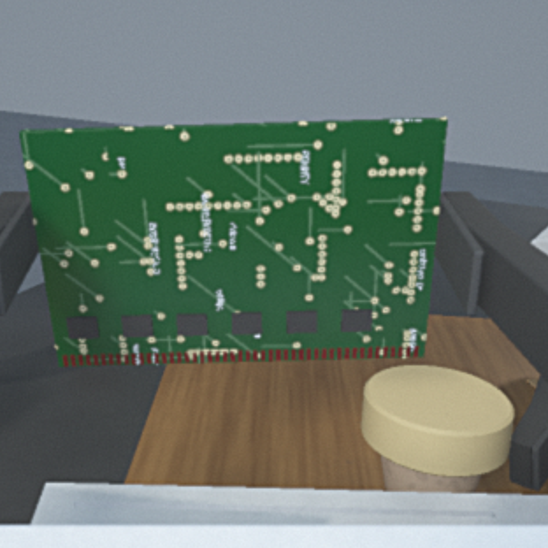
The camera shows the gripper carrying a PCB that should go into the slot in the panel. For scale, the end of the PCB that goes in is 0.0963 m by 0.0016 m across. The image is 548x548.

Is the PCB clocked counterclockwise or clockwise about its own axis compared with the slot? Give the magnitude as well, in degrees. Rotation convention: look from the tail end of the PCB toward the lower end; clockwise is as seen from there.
clockwise, 1.1 degrees

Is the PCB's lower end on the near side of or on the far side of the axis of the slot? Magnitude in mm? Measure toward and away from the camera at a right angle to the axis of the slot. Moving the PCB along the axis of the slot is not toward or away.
far side, 32 mm

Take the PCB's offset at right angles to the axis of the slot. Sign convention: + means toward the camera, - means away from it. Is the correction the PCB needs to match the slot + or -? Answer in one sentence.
The correction is +.

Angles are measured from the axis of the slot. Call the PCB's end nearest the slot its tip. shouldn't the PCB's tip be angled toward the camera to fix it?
yes

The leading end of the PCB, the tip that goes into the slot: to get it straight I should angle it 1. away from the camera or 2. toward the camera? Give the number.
2

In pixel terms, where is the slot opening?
[285, 508]

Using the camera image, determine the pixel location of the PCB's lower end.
[241, 360]

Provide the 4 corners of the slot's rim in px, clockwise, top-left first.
[83, 501], [484, 511], [487, 516], [81, 506]

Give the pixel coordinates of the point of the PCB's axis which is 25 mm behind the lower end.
[238, 282]

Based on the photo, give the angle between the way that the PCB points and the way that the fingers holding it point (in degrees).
83.3 degrees

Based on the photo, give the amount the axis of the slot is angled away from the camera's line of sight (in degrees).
55.8 degrees

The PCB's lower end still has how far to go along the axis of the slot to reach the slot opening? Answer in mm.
21 mm

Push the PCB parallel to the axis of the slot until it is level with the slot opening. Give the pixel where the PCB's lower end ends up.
[237, 433]

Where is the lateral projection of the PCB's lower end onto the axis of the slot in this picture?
[291, 425]

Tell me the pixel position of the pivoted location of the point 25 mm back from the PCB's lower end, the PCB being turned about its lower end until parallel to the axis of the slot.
[245, 270]

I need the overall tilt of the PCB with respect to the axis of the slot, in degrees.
15.7 degrees
